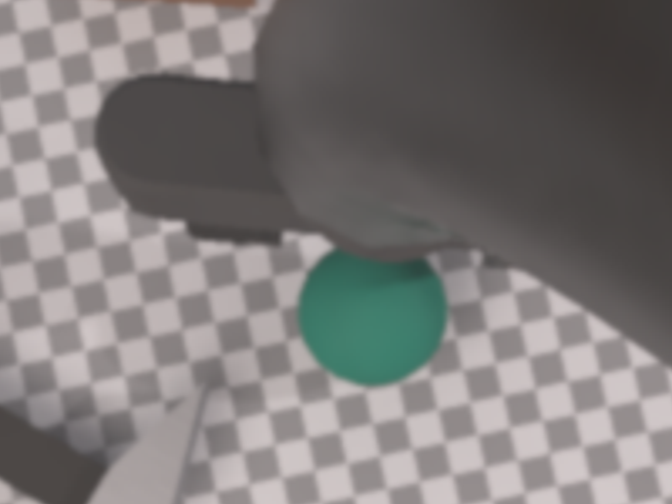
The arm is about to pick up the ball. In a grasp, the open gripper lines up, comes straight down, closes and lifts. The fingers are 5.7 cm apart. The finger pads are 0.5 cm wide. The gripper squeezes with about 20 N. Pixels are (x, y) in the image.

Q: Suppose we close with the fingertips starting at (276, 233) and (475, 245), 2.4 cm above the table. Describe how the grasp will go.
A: A finger catches its edge, and pushes it aside.
